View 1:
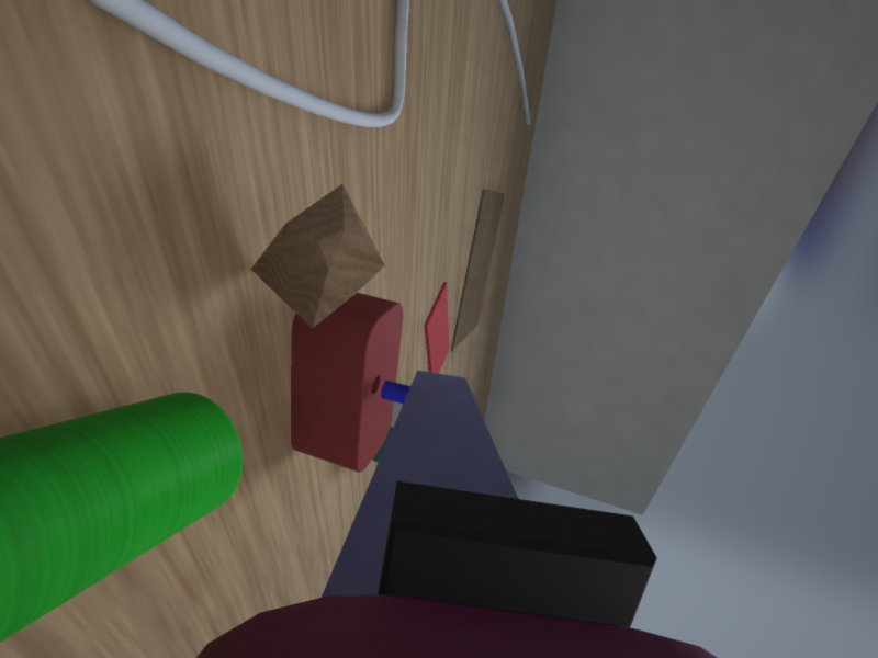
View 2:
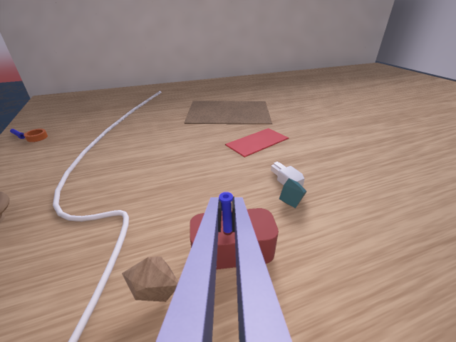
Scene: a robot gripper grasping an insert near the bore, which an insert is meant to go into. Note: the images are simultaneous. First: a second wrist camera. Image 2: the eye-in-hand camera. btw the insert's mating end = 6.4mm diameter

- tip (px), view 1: x=384, y=389
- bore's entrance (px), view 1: x=376, y=384
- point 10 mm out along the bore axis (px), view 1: x=402, y=392
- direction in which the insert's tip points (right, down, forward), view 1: [-0.95, -0.21, 0.23]
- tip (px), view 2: x=227, y=229
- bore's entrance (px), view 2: x=227, y=231
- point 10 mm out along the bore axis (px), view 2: x=227, y=221
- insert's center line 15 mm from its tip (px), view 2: x=226, y=213
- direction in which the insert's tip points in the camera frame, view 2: [0.04, 0.83, 0.56]
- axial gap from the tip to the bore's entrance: 3.9 mm
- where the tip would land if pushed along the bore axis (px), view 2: x=227, y=233
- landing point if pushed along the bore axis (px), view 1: x=374, y=386
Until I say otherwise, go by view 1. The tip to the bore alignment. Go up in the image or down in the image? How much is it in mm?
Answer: 0.7 mm up
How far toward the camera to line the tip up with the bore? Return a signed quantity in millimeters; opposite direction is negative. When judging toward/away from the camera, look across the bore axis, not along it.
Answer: -1.5
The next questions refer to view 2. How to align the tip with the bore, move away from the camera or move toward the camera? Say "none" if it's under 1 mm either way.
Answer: away
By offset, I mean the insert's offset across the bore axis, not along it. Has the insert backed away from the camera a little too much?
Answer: No
